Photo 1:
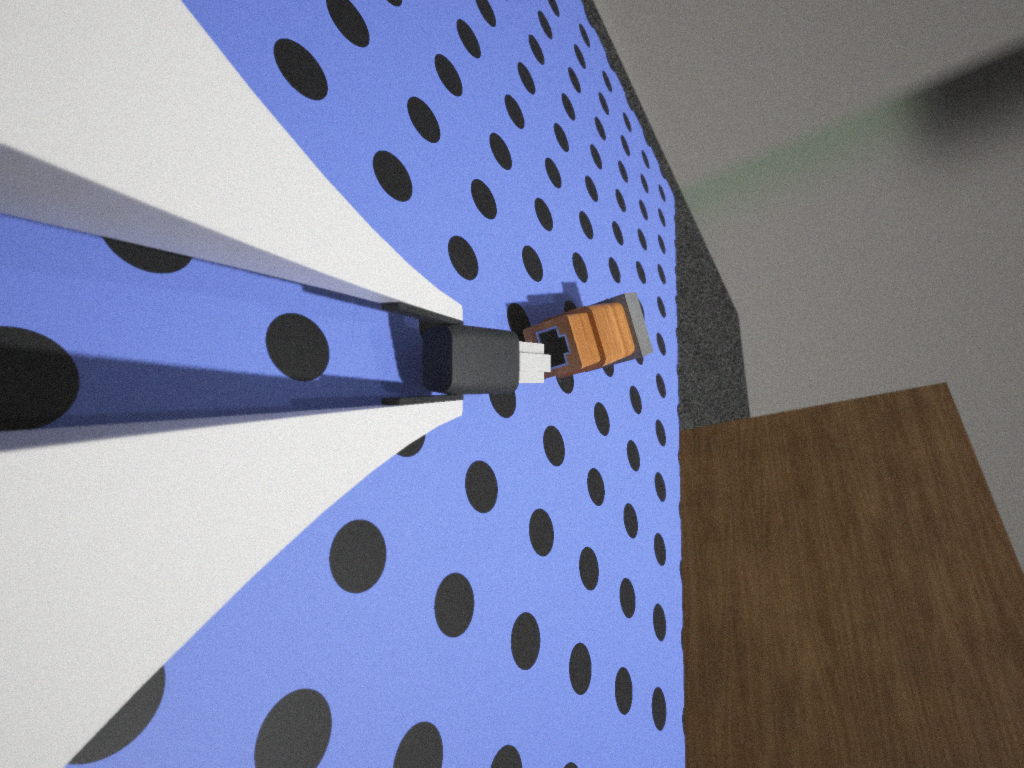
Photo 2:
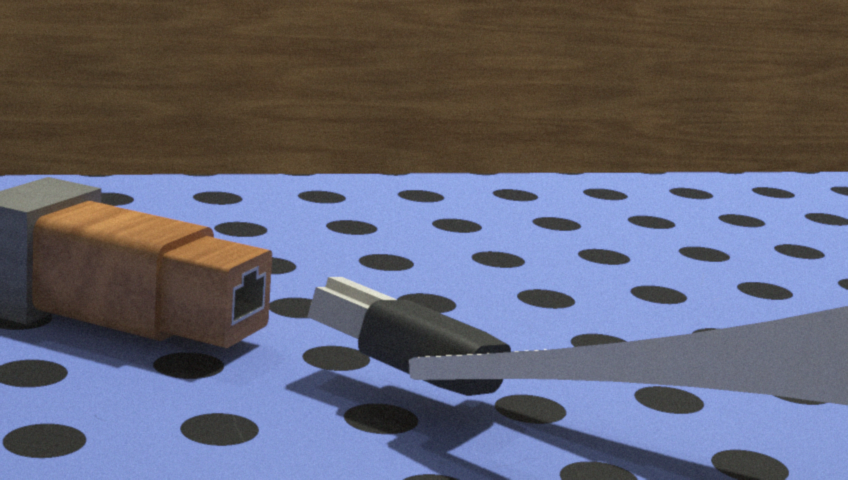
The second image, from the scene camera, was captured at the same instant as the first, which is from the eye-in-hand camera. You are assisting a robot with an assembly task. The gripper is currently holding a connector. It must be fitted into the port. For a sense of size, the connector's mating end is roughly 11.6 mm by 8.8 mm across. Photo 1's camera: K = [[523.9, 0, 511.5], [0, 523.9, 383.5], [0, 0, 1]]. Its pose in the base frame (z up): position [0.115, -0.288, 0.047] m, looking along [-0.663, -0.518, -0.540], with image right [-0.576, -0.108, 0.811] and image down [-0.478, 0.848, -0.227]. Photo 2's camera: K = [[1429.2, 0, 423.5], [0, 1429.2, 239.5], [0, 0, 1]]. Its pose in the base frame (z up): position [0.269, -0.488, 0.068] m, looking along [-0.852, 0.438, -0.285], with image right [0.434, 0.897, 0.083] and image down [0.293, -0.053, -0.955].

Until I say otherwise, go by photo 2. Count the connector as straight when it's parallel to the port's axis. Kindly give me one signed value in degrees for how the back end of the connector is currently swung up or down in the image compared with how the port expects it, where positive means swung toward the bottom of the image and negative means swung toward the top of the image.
+8.3°

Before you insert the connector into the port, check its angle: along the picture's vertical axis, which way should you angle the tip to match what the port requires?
Down

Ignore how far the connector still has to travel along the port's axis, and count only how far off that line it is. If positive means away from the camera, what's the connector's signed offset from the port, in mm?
+2.2 mm

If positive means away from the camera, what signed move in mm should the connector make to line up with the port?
-2.2 mm

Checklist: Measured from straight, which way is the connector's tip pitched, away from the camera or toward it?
The tip is pitched 9.0° away from the camera.

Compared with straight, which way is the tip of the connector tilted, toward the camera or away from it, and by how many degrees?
Away from the camera, 9.0°

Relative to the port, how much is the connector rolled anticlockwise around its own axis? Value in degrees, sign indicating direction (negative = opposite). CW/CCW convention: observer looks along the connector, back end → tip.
-12.9
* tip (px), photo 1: [535, 363]
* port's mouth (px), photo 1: [551, 348]
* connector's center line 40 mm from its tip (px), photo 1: [439, 359]
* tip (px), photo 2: [327, 301]
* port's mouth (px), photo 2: [248, 298]
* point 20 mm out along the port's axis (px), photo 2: [332, 318]
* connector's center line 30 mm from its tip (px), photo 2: [443, 350]
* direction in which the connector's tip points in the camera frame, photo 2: [-0.80, -0.30, 0.52]
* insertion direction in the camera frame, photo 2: [-0.91, -0.19, 0.37]
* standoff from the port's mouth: 17.0 mm
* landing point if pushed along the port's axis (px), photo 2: [257, 285]
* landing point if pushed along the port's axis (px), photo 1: [559, 356]

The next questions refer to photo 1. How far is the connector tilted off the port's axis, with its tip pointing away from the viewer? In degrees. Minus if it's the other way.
-4.6
